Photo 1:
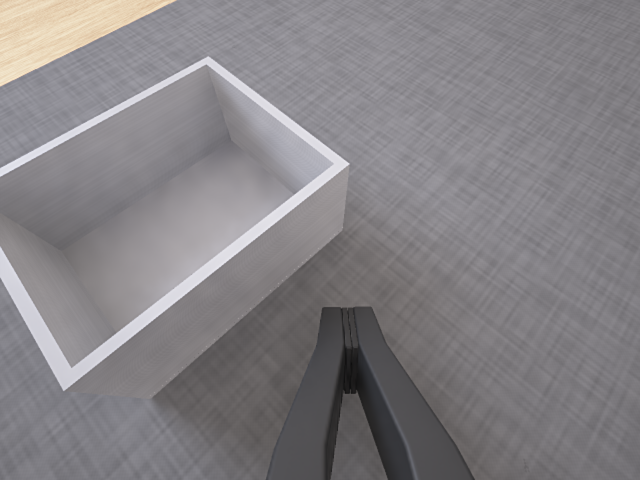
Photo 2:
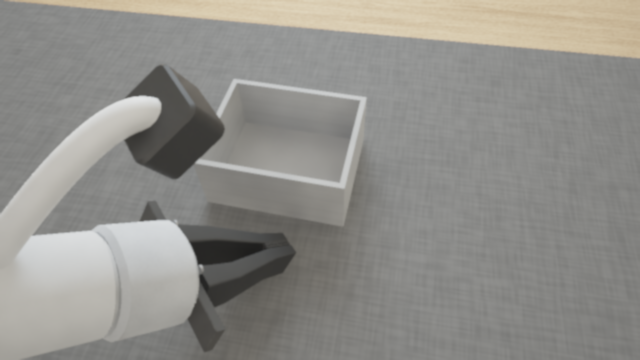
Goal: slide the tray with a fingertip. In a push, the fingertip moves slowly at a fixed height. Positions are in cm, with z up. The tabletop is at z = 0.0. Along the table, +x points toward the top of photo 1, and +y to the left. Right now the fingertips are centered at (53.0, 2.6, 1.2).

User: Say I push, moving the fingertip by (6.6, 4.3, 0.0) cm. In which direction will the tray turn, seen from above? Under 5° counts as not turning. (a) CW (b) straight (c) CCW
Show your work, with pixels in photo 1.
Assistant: The push goes from (346, 329) to (254, 194).
In photo 1, it goes mostly up.
The center of mass is at (186, 221). Projected to the push's height, it's at (192, 230).
The push's line passes right of the center of mass.
Pushing up, right of the center of mass, turns it counterclockwise.
Answer: c
